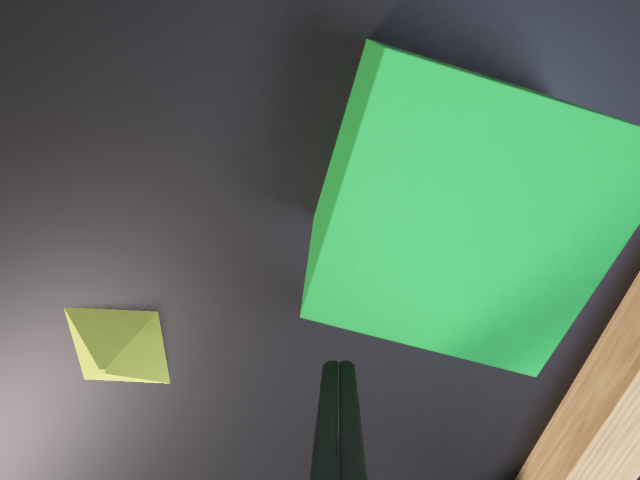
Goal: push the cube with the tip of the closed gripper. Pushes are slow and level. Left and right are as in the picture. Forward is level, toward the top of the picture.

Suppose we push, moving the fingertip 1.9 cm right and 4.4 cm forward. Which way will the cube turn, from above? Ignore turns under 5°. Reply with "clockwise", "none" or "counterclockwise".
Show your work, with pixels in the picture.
The push goes from [338, 365] to [405, 251].
In the picture, it goes mostly up.
The center of mass is at [443, 191].
The push's line passes through the center of mass.
Pushing up, through the center of mass, slides it with almost no turn.
Answer: none

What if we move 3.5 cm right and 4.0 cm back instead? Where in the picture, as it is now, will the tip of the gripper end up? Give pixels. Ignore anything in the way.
[428, 449]

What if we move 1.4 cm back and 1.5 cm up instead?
[337, 431]
